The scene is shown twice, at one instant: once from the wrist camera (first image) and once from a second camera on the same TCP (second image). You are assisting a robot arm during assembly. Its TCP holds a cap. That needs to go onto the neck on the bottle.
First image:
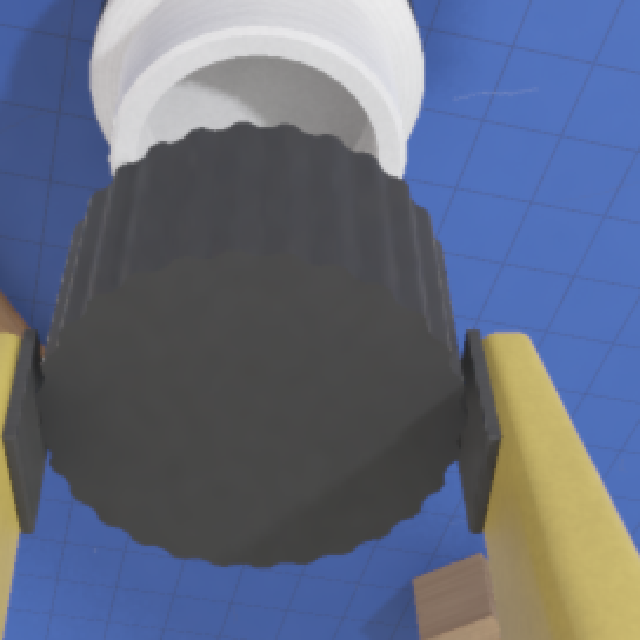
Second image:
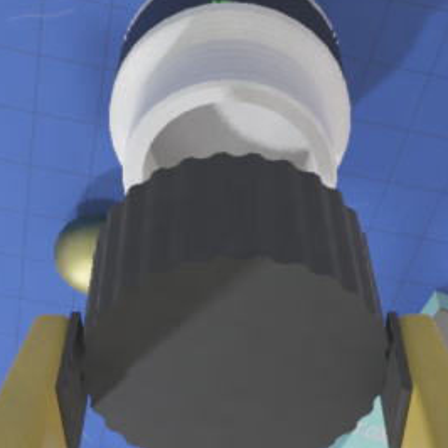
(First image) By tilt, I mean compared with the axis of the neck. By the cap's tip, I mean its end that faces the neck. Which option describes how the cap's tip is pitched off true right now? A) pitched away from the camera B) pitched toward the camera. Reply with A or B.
A
